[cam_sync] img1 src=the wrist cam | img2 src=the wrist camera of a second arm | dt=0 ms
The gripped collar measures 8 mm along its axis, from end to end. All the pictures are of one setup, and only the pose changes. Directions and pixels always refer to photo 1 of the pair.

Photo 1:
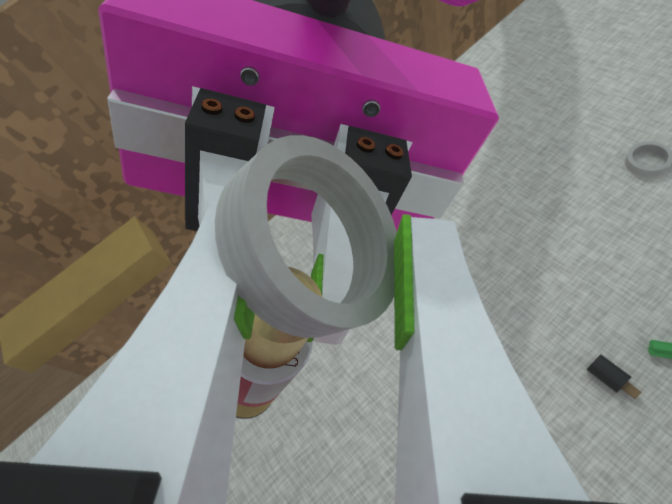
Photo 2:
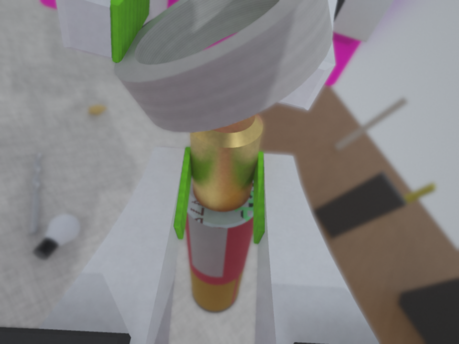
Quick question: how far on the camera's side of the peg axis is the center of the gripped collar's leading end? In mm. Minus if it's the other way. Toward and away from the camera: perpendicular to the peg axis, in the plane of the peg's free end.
-4.6
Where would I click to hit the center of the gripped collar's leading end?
x=300, y=245
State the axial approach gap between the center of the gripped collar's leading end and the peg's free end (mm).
13.3

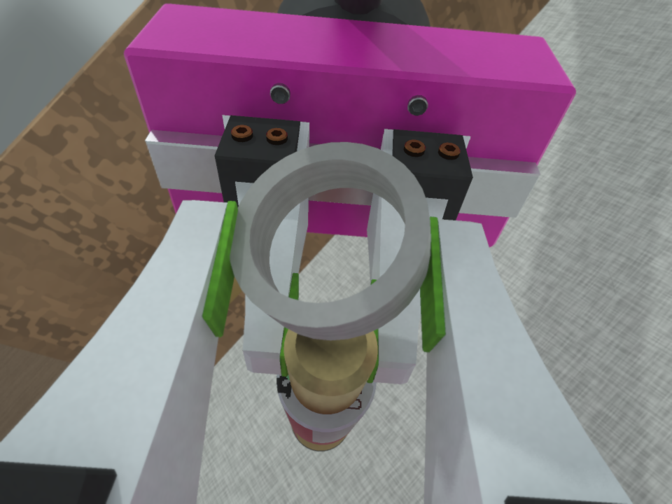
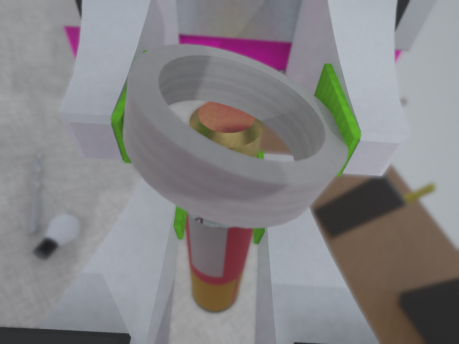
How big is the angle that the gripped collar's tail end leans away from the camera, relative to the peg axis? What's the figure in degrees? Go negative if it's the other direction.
-6
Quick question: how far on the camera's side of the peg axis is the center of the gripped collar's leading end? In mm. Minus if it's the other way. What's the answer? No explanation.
-14.9
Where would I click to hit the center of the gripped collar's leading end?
x=336, y=248
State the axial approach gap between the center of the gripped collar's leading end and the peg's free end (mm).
5.2

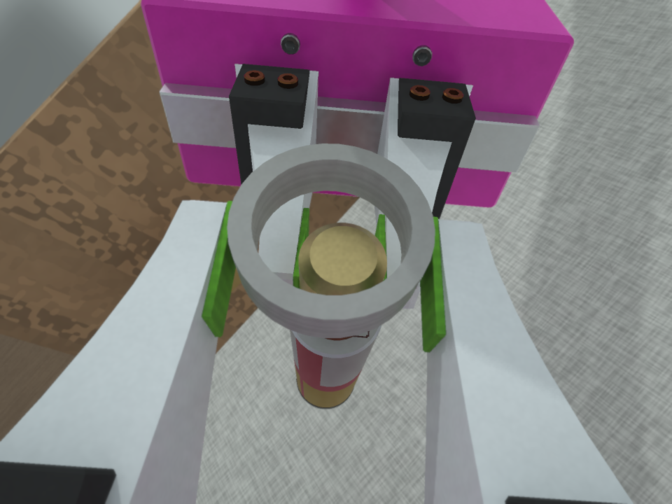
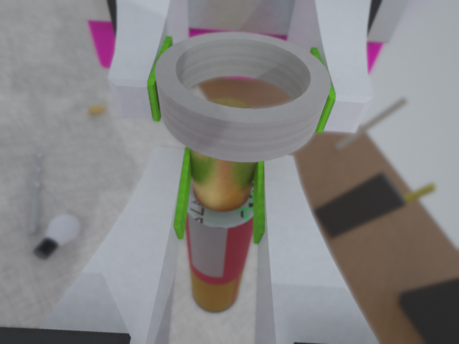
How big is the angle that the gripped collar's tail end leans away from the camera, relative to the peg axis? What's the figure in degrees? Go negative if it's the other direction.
0
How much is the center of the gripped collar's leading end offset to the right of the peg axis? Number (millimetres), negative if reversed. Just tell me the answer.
-2.5
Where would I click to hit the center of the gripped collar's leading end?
x=330, y=248
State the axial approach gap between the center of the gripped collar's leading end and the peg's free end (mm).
1.9
